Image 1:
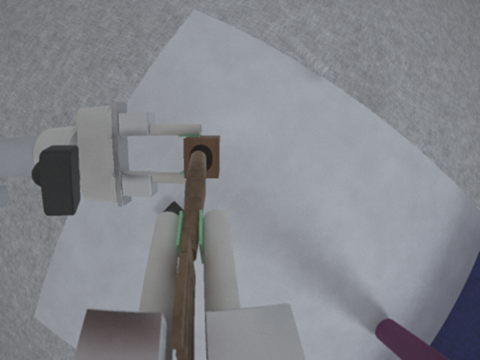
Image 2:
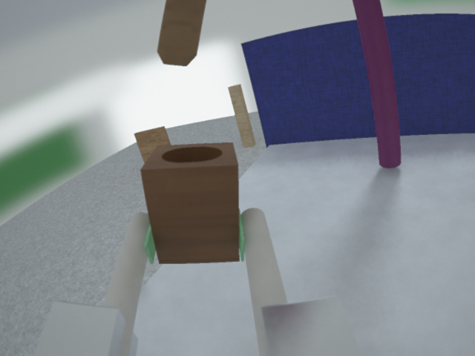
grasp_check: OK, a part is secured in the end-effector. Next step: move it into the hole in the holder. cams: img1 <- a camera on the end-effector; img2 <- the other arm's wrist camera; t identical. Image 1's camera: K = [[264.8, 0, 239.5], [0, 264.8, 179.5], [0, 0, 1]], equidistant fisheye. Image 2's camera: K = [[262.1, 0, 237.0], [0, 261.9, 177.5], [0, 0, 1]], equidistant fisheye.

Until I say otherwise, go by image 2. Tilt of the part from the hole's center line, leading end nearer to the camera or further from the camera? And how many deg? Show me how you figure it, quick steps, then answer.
Leading end at (175, 65)
20 mm back along its center line: (184, 8)
If it were straight, that would be at (173, 7)
The difference has a component of 0.6 px further from the camera
At about 0.7 px/mm, that's 0.6 / 0.7 = 0.9 mm
Its tail end leans asin(0.9 / 20) = 3° that way, so its leading end points nearer to the camera
Answer: 3 deg nearer
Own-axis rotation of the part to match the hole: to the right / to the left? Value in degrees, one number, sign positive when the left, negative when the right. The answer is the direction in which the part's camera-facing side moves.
2
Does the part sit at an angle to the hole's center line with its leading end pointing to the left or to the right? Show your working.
Leading end at (175, 65)
20 mm back along its center line: (184, 8)
If it were straight, that would be at (173, 7)
The difference has a component of 10.8 px to the right
At about 3.04 px/mm, that's 10.8 / 3.04 = 3.6 mm
Its tail end leans asin(3.6 / 20) = 10° that way, so its leading end points to the left
Answer: Left
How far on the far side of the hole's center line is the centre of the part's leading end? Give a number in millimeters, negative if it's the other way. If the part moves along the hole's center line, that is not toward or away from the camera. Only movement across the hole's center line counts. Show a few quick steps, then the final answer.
Leading end at (175, 65), hole at (191, 153)
Gap along the axis ≈ 30.6 mm
Pushed straight in, it lands at (180, 152)
Its miss has a component of 2.0 px further from the camera
Scale that way ≈ 0.85 px/mm
Offset = 2.0 / 0.85 = 2.4 mm
Answer: 2.4
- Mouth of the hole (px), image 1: (200, 158)
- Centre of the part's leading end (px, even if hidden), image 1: (198, 159)
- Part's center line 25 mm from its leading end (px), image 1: (197, 173)
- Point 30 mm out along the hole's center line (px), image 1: (196, 165)
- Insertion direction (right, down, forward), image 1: [-0.05, -0.22, 0.97]
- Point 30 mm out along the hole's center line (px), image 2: (187, 66)
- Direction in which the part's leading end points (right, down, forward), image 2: [-0.15, 0.94, 0.32]
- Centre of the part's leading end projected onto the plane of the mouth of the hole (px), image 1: (203, 153)
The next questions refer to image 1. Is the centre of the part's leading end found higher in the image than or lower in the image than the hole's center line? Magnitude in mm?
4.1 mm higher
